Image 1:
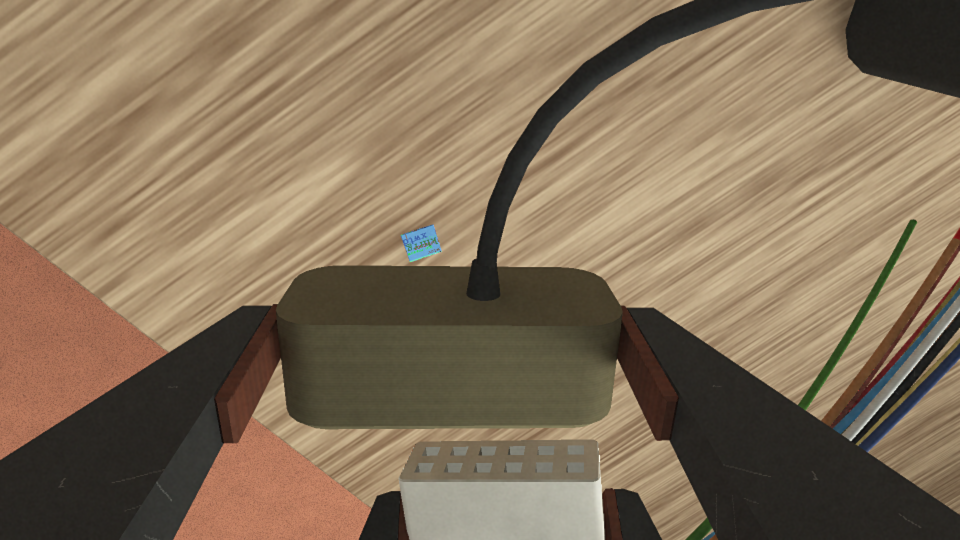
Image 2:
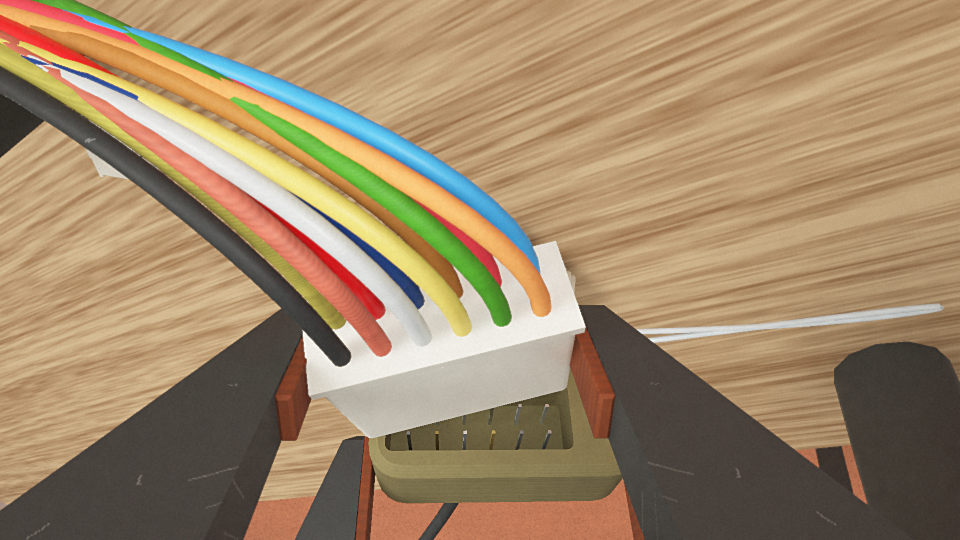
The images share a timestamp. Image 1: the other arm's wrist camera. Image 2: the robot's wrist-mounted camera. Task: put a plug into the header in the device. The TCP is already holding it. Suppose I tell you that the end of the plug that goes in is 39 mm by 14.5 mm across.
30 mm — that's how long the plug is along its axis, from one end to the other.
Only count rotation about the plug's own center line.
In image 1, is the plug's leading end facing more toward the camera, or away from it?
toward

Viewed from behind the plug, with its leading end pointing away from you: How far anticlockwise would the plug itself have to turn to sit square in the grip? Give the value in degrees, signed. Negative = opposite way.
-12.0

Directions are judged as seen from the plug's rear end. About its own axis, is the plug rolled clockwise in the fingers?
no

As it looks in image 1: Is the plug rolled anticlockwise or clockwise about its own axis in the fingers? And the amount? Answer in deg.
clockwise, 12.0 degrees

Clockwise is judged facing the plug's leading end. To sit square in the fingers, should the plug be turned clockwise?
no
